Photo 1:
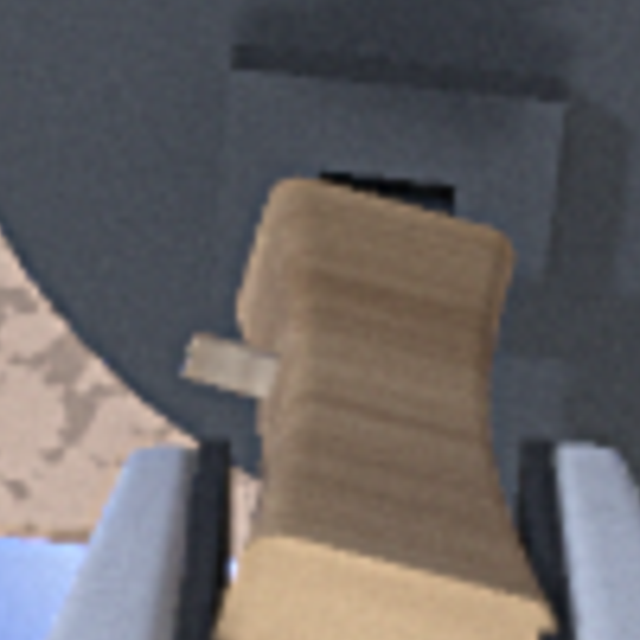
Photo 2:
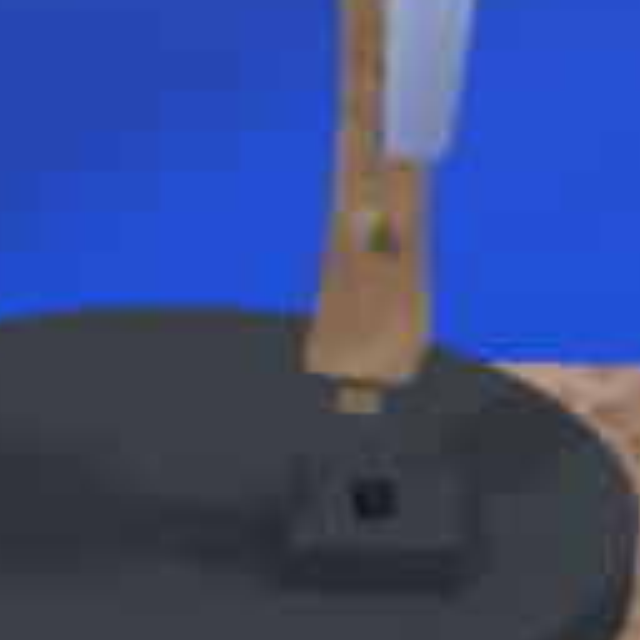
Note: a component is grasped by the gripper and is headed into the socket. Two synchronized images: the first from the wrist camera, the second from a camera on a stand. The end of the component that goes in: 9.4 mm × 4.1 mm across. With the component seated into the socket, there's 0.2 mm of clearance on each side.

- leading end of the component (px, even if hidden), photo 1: (375, 248)
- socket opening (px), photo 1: (384, 207)
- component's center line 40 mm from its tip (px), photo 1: (375, 547)
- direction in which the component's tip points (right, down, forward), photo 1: [0.00, -0.34, 0.94]
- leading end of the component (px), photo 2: (363, 397)
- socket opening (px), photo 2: (374, 499)
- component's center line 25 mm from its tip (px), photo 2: (382, 171)
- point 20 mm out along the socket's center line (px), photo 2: (384, 326)
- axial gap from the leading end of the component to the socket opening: 12 mm
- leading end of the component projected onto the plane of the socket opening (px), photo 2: (357, 500)
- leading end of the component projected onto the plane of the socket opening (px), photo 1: (381, 183)
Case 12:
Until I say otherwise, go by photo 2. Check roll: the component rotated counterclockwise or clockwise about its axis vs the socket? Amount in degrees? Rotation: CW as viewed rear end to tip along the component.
clockwise, 11°
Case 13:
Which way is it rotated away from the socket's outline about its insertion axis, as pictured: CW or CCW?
CW
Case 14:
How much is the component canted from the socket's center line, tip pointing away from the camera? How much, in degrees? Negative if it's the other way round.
-2
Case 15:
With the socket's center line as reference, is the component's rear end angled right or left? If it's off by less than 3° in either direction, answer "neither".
neither
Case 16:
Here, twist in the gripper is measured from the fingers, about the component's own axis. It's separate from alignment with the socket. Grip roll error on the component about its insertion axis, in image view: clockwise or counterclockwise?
clockwise
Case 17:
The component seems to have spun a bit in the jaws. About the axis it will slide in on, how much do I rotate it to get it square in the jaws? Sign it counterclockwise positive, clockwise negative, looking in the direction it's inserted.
16°
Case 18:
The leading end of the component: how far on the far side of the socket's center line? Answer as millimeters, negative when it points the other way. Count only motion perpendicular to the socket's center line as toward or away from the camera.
-1
